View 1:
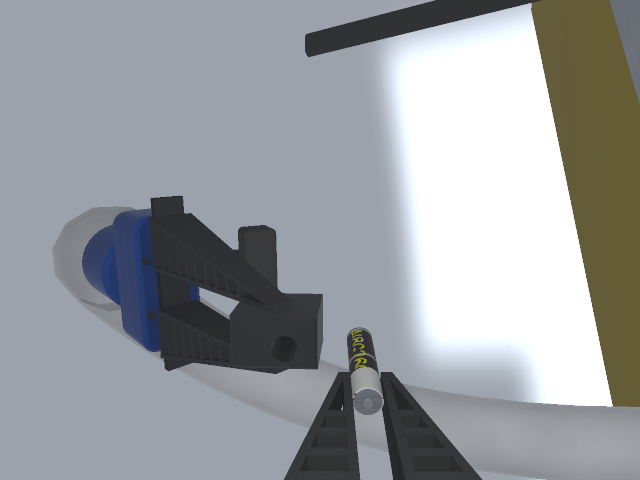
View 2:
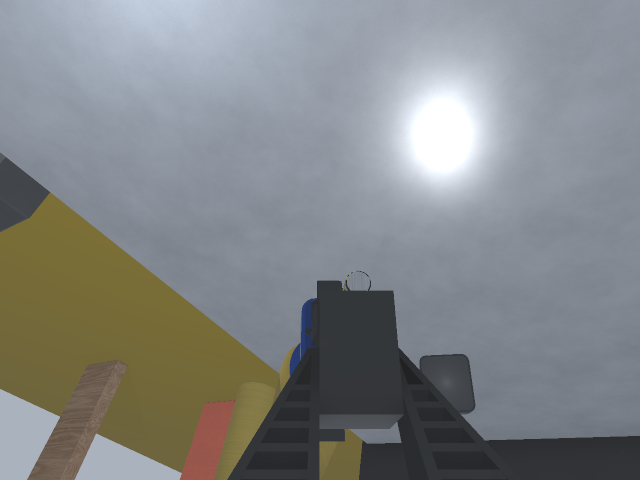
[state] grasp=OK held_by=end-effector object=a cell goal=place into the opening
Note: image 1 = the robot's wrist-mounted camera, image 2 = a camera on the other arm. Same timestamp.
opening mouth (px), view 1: (284, 349)
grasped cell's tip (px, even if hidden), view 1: (359, 338)
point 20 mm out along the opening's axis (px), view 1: (276, 372)
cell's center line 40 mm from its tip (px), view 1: (366, 395)
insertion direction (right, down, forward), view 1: [0.08, -0.20, 0.98]
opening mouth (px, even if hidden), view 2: (345, 360)
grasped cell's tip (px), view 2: (358, 282)
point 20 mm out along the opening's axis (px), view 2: (343, 373)
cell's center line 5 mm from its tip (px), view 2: (356, 286)
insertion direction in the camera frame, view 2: [0.00, -0.49, -0.87]
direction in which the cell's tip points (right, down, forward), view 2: [0.06, -0.44, -0.90]
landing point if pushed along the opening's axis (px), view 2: (358, 281)
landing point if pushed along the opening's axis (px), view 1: (359, 337)
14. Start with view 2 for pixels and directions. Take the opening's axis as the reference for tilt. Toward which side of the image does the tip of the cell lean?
Right
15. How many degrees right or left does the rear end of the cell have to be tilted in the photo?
4° right.
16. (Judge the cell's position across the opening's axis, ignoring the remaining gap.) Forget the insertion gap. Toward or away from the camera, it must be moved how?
Toward the camera
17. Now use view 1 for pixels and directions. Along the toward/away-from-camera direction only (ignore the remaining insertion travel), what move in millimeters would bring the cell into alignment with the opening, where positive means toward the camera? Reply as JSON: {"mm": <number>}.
{"mm": -11.6}
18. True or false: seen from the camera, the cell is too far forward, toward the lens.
True
